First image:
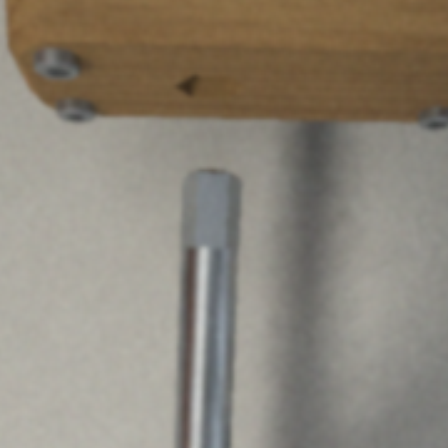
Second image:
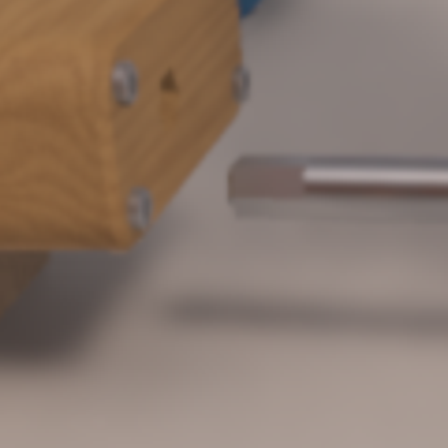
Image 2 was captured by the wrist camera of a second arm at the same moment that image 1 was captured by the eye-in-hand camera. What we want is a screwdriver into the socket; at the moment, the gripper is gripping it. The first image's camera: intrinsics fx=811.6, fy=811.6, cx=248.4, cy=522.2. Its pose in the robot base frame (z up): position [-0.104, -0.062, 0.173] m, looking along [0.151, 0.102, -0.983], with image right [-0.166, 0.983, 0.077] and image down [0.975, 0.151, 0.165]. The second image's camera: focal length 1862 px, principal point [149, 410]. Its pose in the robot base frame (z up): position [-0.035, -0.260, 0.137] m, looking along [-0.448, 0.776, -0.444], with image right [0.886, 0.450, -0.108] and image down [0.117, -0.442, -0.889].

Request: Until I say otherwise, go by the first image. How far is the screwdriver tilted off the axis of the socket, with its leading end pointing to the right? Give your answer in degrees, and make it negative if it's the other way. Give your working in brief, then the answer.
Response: Leading end at [212, 175]
30 mm back along its center line: [204, 399]
If it were straight, that would be at [215, 400]
The difference has a component of 10.8 px to the left
At about 7.1 px/mm, that's 10.8 / 7.1 = 1.5 mm
Its rear end leans asin(1.5 / 30) = 3° that way, so its leading end points to the right
Answer: +3

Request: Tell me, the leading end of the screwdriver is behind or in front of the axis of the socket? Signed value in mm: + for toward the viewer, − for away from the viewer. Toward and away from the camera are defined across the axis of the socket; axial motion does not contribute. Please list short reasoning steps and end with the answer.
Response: The first image: leading end at [212, 175], socket at [210, 87]
The second image: leading end at [235, 186], socket at [169, 102]
Let g be the gap along the axis, d the offset away from the first image's camera, and s the offset to the right in the first image
s ≈ 0.1 mm
In the first image it looks 10.5 mm out along the axis: 0.95 g + 0.32 d = 10.5
In the second image it looks 10.4 mm across the axis (down is positive): 0.94 d - 0.34 s = 10.4
Solving: g = 7.3 mm, d = 11.1 mm
Answer: -11.1

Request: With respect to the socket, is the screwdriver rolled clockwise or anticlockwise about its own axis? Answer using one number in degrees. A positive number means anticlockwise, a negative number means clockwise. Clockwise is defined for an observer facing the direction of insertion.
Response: 0

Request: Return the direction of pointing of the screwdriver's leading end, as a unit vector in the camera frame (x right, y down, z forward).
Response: [0.05, -0.99, -0.16]

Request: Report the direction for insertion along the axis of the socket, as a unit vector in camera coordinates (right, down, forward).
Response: [0.00, -0.99, -0.17]

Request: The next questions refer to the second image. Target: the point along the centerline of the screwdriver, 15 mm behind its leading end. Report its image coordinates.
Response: [352, 188]

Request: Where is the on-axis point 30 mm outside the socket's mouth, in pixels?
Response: [411, 99]

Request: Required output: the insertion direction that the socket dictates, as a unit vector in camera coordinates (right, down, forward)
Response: [-0.95, -0.04, 0.31]

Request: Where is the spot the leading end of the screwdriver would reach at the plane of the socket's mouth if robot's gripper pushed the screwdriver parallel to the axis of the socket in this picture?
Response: [179, 186]

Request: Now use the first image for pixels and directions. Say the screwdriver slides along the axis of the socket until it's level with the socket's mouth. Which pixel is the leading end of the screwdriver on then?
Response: [212, 117]
